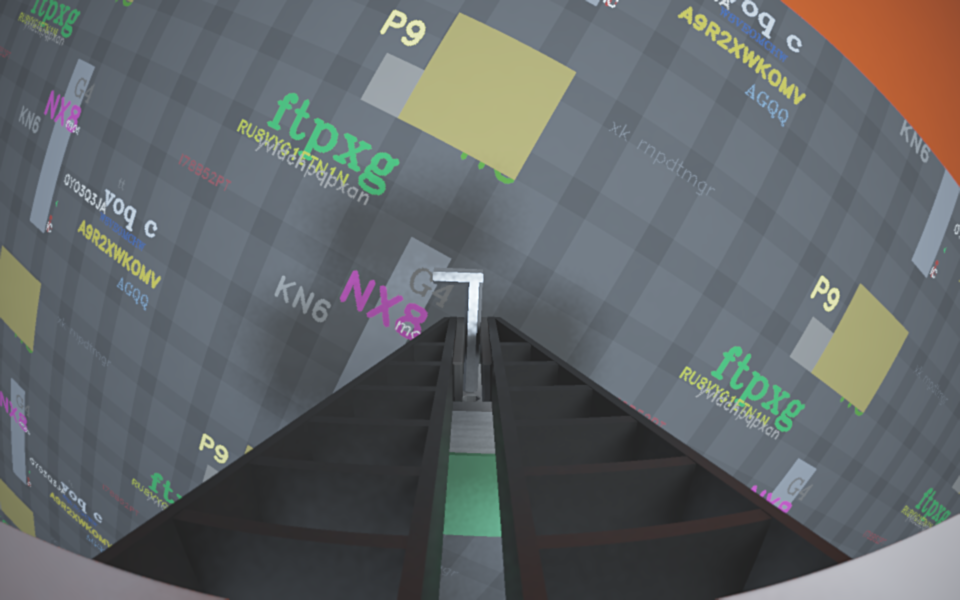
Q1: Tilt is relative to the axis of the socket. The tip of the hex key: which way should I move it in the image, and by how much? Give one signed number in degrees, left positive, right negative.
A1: -2°

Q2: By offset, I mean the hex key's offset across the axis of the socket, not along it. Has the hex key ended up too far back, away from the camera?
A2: No

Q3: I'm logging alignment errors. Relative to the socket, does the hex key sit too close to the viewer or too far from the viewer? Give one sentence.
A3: It sits too close to the viewer.

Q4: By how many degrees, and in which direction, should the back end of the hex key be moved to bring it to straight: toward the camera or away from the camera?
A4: 8°, toward the camera

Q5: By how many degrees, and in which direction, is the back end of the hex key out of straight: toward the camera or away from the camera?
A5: 8°, away from the camera
